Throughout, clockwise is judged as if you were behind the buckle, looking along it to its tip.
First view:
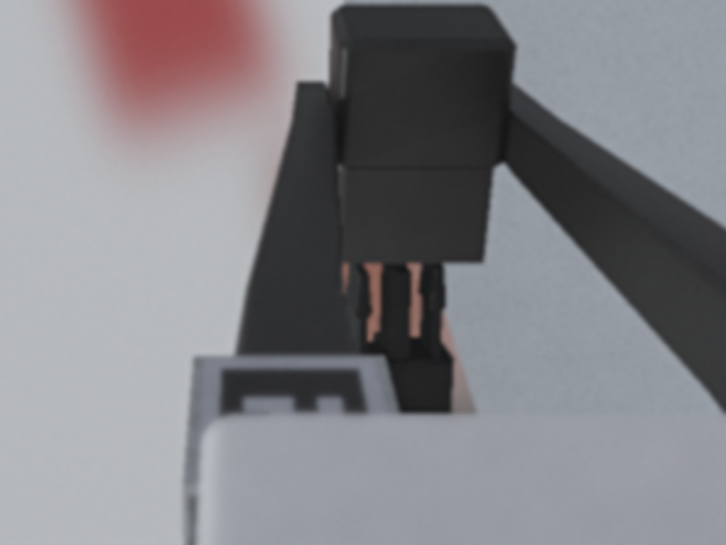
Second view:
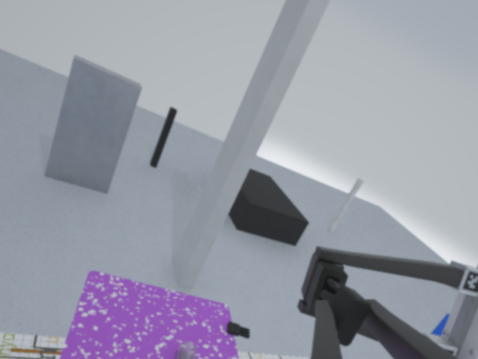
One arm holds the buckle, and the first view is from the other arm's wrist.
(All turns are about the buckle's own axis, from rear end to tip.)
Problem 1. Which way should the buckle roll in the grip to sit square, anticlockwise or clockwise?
Anticlockwise

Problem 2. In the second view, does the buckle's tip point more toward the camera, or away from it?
Away
